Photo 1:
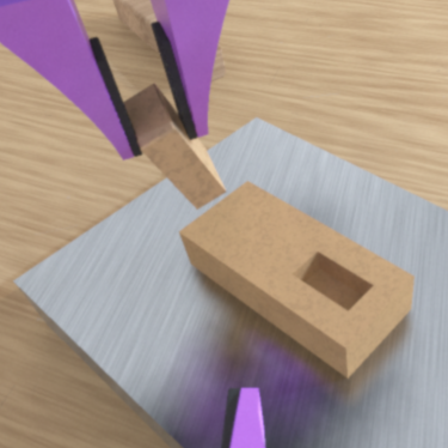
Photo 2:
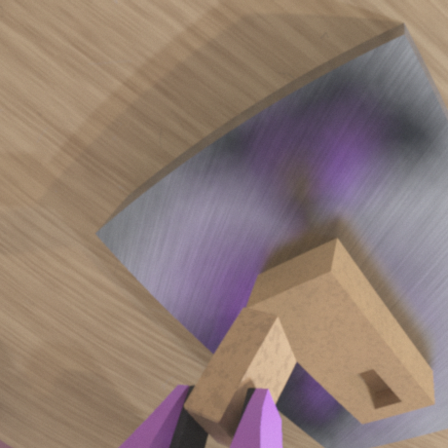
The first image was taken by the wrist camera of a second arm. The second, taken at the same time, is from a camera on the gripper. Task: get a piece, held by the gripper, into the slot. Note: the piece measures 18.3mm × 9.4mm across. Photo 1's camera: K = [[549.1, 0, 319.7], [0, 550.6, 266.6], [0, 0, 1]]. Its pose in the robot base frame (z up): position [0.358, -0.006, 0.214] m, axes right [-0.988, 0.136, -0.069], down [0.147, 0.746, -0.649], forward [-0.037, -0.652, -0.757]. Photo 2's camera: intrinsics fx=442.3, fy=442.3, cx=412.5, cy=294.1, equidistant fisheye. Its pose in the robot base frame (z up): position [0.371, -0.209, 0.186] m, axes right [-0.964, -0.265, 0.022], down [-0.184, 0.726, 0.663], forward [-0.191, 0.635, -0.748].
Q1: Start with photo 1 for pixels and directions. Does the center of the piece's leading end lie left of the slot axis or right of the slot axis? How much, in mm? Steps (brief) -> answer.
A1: Leading end at [202, 179], slot at [332, 279]
Gap along the axis ≈ 12.7 mm
Pushed straight in, it lands at [212, 212]
Its miss has a component of 103.6 px left
Scale that way ≈ 3.59 px/mm
Offset = 103.6 / 3.59 = 28.9 mm
=> 28.9 mm left
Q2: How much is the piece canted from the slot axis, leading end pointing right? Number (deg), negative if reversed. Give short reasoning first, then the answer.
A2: Leading end at [202, 179]
20 mm back along its center line: [164, 134]
If it were straight, that would be at [183, 118]
The difference has a component of 22.0 px left
At about 4.05 px/mm, that's 22.0 / 4.05 = 5.4 mm
Its rear end leans asin(5.4 / 20) = 16° that way, so its leading end points right
=> +16
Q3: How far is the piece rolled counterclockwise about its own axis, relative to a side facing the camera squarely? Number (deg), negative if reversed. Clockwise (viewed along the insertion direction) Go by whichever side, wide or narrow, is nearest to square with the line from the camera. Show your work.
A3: Across its leading end, its midline runs from [189, 187] to [215, 171]
Square to the camera, that would run from [190, 188] to [213, 169]
So it's rolled about 11° clockwise
=> -11
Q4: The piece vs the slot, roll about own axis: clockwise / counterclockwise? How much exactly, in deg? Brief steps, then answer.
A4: Across its leading end, its midline runs from [189, 187] to [215, 171]
Matched to the slot, that would run from [192, 190] to [211, 167]
So it's rolled about 25° clockwise
=> 25 deg clockwise
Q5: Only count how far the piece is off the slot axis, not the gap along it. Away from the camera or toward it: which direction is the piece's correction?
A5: Toward the camera.
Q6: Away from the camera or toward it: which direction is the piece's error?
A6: Away from the camera.
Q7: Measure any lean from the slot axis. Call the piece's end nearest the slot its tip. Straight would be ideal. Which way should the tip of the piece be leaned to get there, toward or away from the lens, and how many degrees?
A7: Toward the lens, 11°
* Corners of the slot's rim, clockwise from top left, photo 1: [291, 274], [317, 251], [373, 285], [348, 311]
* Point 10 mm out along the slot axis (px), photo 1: [330, 254]
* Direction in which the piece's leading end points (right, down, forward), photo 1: [0.29, 0.42, 0.86]
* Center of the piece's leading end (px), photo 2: [271, 334]
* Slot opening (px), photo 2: [374, 390]
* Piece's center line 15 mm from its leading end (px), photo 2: [242, 386]
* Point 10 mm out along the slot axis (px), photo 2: [372, 416]
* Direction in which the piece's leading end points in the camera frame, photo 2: [0.28, -0.73, 0.62]
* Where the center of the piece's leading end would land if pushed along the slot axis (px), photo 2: [281, 298]
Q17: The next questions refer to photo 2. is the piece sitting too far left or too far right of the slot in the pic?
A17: too far left
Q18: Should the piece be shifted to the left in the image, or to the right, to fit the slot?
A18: It should be shifted to the right.
